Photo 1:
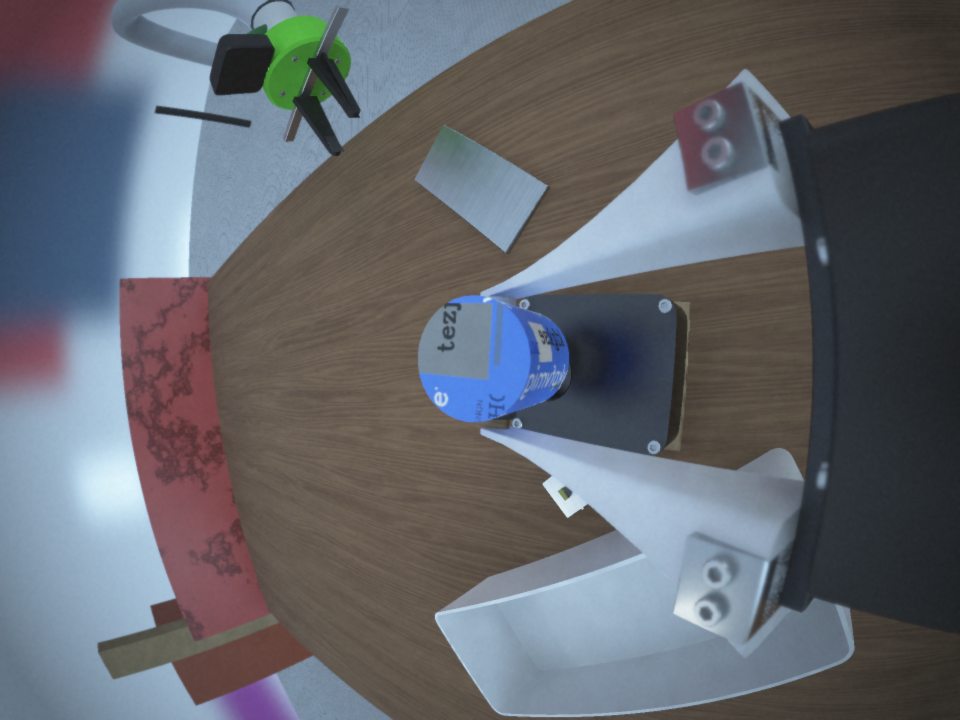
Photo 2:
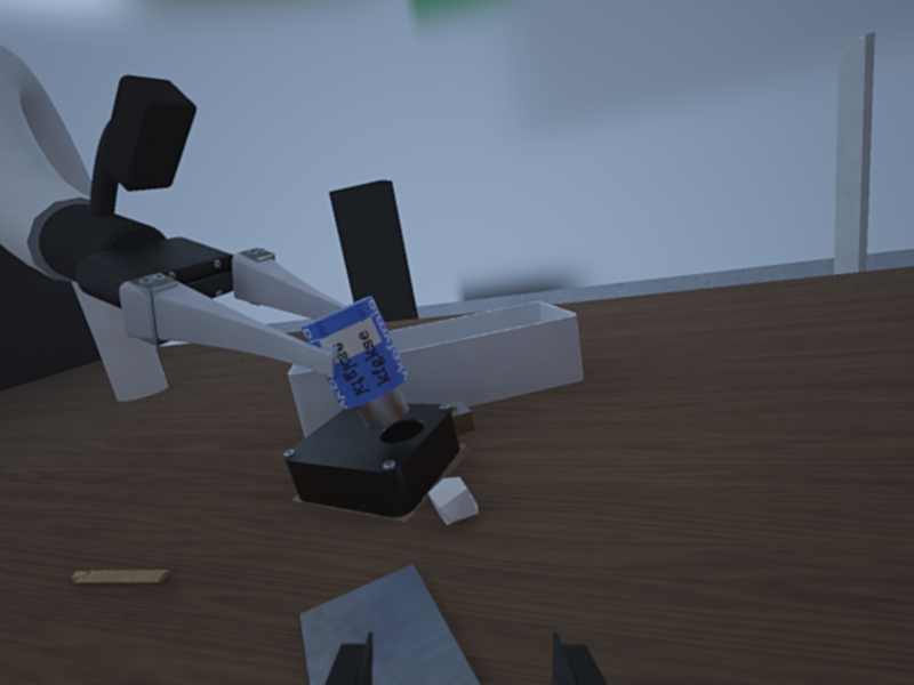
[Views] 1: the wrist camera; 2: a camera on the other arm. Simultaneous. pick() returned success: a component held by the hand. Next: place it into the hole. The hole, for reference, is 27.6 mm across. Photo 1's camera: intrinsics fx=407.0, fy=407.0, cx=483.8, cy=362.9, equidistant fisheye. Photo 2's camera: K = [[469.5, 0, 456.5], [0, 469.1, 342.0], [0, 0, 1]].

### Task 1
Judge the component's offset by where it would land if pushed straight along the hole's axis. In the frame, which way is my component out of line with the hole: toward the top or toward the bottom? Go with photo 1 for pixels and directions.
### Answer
top

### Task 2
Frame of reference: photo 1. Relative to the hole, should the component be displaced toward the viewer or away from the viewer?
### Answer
Away from the viewer

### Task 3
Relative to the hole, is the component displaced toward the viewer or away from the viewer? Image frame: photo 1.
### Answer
Toward the viewer

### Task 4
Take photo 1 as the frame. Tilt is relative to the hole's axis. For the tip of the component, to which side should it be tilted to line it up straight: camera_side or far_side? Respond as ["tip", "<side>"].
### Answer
["tip", "camera_side"]
